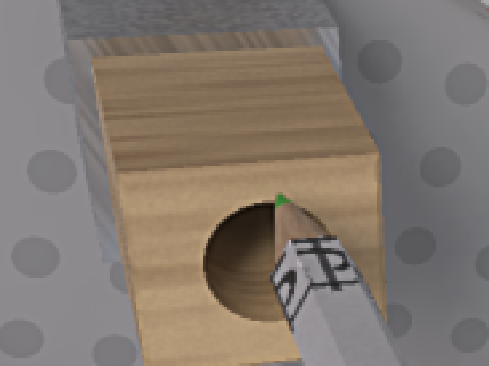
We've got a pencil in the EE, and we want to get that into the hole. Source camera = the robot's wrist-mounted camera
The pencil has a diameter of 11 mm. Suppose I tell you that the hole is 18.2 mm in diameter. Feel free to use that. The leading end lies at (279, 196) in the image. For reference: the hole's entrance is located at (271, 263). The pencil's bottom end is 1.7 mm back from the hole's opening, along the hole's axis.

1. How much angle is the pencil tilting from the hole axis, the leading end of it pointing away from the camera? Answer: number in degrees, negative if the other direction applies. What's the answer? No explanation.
2

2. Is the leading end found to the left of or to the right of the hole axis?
right

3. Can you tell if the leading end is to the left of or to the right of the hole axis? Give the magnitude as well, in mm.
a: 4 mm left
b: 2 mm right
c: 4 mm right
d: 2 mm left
c

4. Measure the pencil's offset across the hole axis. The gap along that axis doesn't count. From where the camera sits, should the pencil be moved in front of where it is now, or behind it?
behind

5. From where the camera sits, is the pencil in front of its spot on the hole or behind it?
in front

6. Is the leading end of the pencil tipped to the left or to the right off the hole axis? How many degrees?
1 degree left
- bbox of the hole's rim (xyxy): [203, 201, 336, 321]
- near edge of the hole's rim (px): (248, 205)
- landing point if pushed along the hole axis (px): (277, 191)
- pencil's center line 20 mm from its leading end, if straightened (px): (306, 262)
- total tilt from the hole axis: 2 degrees
